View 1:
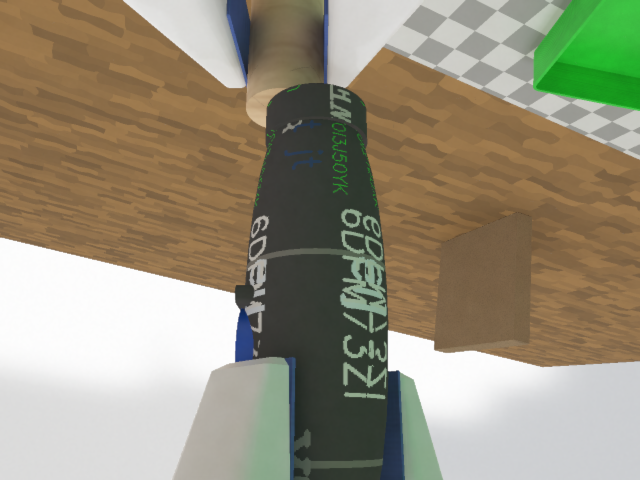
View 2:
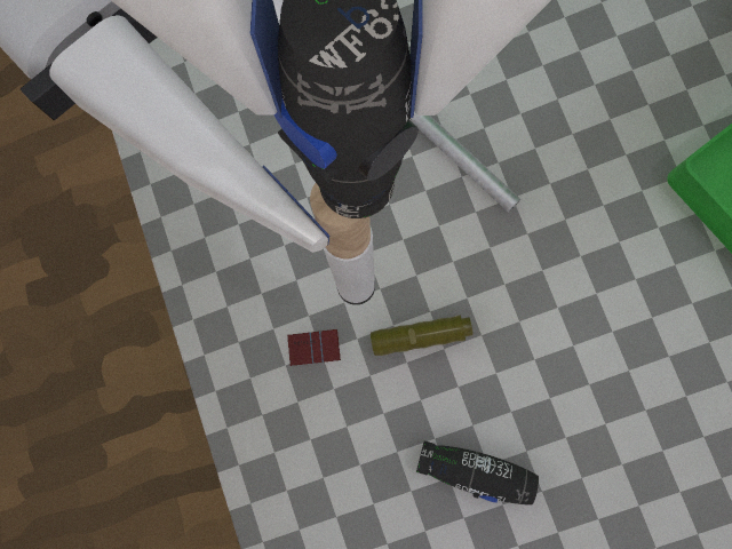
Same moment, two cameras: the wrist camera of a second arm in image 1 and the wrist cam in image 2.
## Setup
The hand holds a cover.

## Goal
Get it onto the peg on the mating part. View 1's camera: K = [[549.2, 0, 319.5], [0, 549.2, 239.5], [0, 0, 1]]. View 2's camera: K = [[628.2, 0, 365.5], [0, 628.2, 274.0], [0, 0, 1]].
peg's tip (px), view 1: (285, 110)
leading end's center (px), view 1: (316, 112)
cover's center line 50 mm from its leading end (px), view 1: (315, 331)
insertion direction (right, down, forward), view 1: [0.00, -0.94, 0.33]
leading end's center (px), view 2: (356, 183)
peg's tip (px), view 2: (339, 198)
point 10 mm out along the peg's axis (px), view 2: (336, 186)
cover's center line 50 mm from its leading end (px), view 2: (348, 103)
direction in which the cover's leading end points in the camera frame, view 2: [0.02, 0.21, 0.98]
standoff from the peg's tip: 0.2 mm
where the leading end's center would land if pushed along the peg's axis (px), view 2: (356, 183)
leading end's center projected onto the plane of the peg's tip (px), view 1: (316, 111)
